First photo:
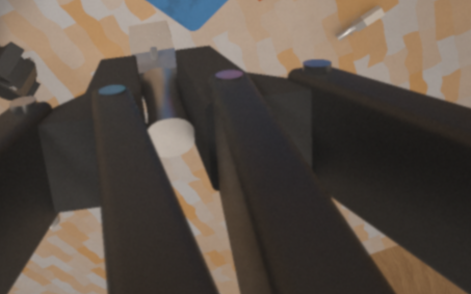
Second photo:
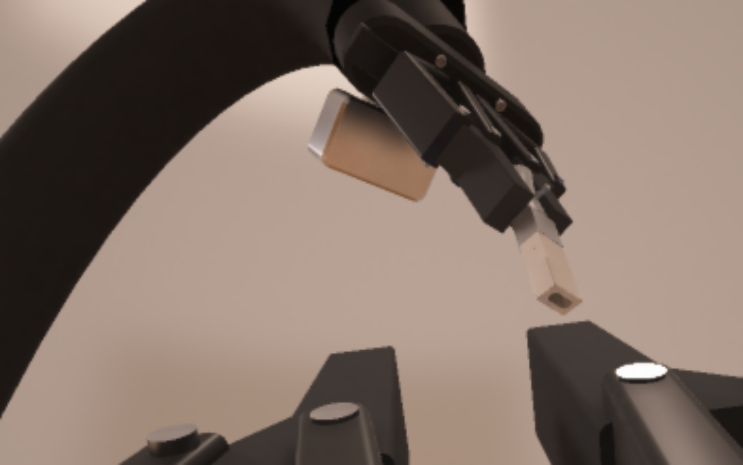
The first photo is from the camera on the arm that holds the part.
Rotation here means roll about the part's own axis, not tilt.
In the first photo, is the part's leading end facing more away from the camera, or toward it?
away
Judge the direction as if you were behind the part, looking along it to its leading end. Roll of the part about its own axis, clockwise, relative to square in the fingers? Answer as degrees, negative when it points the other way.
-2
